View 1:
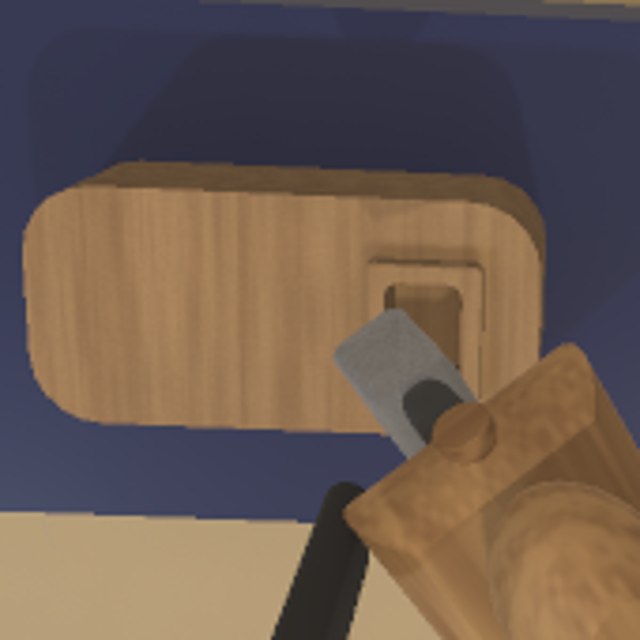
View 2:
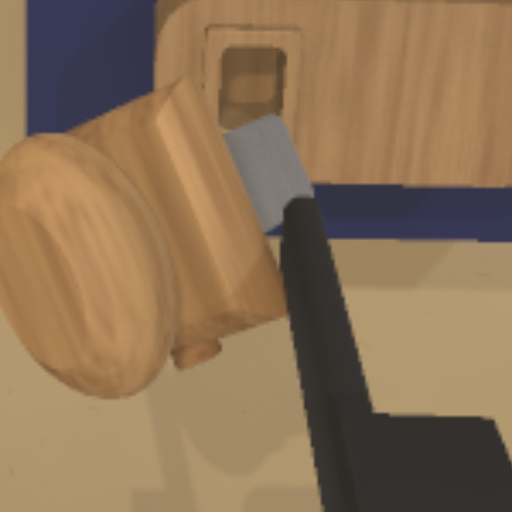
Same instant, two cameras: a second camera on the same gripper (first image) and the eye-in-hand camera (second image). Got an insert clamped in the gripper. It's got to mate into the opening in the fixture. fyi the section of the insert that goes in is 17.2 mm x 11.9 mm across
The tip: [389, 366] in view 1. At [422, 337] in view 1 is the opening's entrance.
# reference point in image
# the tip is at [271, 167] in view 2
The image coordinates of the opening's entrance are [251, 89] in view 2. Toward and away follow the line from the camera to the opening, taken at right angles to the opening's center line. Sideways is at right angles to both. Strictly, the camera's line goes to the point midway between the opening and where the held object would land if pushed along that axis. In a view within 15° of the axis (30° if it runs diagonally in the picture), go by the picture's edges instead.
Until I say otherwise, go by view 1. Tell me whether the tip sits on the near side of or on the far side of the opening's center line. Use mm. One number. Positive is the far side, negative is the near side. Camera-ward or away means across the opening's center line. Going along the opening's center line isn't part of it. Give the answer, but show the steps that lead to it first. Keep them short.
View 1: tip at [389, 366], opening at [422, 337]
View 2: tip at [271, 167], opening at [251, 89]
Let g be the gap along the axis, d the offset away from view 1's camera, and s the offset to the right in view 1
s ≈ -2.7 mm
In view 1 it looks 5.5 mm out along the axis: 0.29 g + 0.96 d + 0.02 s = 5.5
In view 2 it looks 14.0 mm out along the axis: 0.4 g - 0.74 d - 0.54 s = 14.0
Solving: g = 27.0 mm, d = -2.4 mm
So: -2.4

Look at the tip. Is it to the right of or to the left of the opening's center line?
left

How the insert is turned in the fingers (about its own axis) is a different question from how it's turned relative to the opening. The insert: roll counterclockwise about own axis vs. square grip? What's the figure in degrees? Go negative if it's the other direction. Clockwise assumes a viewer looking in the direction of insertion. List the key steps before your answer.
Across its tip, its midline runs from [357, 390] to [422, 342]
Square in the fingers, that would run from [352, 373] to [426, 359]
So it's rolled about 30° counterclockwise
So: 30

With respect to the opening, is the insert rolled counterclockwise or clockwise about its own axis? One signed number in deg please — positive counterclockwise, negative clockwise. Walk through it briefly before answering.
Across its tip, its midline runs from [357, 390] to [422, 342]
Matched to the opening, that would run from [352, 372] to [426, 360]
So it's rolled about 32° counterclockwise
So: 32
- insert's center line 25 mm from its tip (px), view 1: [462, 450]
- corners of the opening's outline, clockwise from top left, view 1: [383, 282], [462, 285], [460, 392], [383, 389]
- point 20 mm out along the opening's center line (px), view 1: [407, 374]
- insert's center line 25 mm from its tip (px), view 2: [207, 199]
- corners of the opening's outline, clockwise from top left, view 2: [221, 45], [287, 47], [280, 131], [216, 130]
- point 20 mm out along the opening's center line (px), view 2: [260, 132]
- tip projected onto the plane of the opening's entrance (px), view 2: [258, 104]
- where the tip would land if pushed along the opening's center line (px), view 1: [412, 317]
